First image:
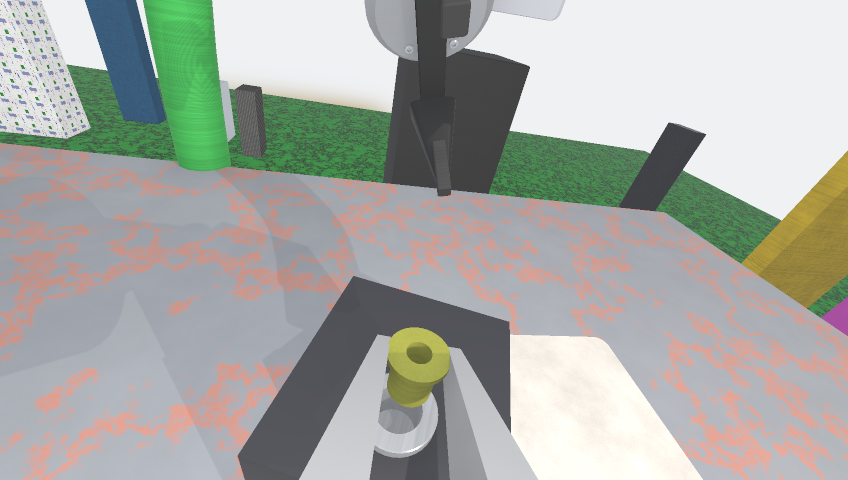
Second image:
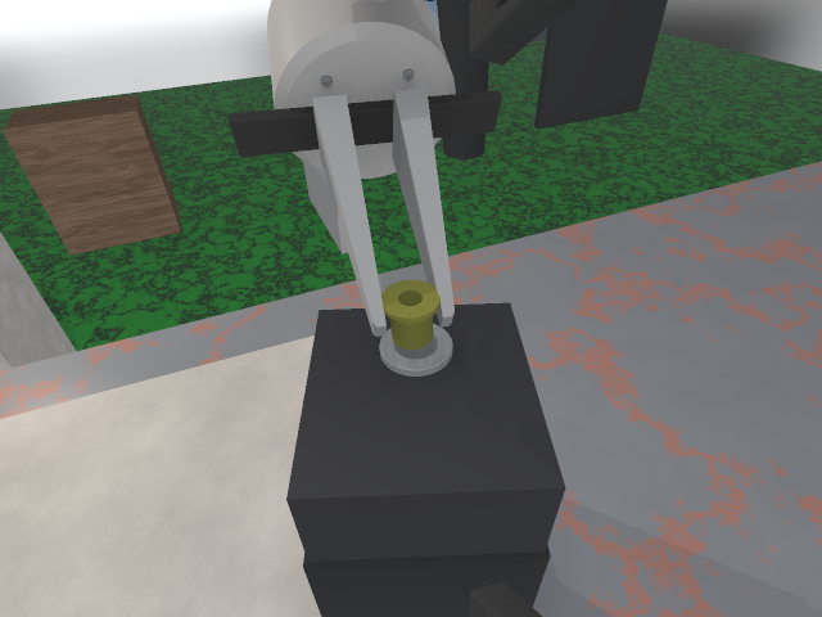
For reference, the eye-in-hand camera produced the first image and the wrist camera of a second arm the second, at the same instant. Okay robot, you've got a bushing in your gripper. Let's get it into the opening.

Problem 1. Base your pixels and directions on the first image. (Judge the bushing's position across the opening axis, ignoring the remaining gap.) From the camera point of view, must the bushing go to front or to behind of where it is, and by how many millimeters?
To front, 4.2 mm
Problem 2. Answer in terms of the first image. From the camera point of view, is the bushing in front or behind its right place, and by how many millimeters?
Behind, 4.2 mm
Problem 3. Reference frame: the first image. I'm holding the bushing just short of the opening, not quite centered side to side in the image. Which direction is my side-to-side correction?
Leftward.
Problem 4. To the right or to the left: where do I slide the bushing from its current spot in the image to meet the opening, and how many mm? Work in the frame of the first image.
To the left, 1.4 mm
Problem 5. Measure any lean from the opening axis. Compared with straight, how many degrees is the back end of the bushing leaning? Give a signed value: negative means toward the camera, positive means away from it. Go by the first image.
+2°
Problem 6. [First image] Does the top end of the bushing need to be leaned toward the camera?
Yes
